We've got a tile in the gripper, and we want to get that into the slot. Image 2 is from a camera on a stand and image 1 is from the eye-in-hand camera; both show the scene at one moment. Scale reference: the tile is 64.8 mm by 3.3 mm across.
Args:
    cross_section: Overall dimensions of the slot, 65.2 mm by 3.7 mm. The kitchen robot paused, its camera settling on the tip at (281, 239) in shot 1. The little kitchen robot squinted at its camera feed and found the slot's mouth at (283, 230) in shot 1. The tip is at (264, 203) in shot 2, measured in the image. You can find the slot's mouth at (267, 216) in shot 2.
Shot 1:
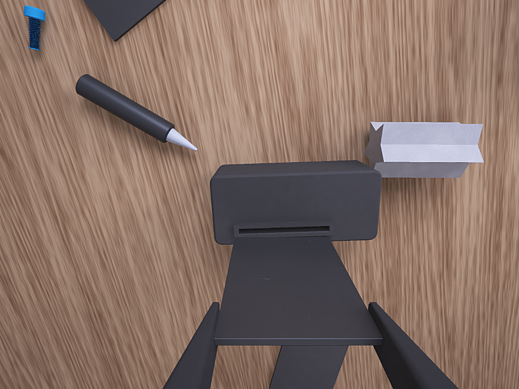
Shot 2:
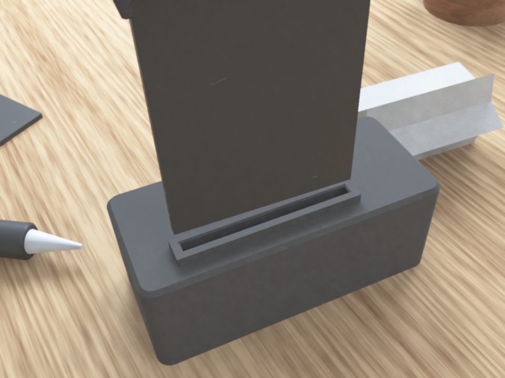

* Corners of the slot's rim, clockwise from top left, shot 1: (238, 229), (329, 226), (329, 231), (238, 234)
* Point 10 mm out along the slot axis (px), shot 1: (284, 235)
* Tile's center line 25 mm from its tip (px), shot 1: (284, 256)
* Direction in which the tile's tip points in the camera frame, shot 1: [0.00, -0.28, 0.96]
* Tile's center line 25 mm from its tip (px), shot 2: (262, 147)
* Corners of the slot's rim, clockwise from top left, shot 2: (179, 242), (344, 185), (349, 191), (182, 250)
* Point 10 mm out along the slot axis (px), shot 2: (266, 196)
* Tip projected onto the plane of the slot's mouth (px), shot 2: (264, 222)
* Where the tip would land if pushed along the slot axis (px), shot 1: (280, 233)

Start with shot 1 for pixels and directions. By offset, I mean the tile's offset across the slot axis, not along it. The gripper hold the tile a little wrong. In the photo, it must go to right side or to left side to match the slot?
Right side

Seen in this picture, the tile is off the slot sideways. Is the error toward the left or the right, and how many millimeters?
Toward the left, 2.5 mm

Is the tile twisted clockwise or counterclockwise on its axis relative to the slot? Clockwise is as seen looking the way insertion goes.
Clockwise

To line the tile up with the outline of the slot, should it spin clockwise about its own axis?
No

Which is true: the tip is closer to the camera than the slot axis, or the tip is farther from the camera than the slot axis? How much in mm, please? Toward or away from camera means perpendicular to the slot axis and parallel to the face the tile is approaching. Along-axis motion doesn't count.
2.2 mm farther

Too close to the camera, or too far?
Too far.
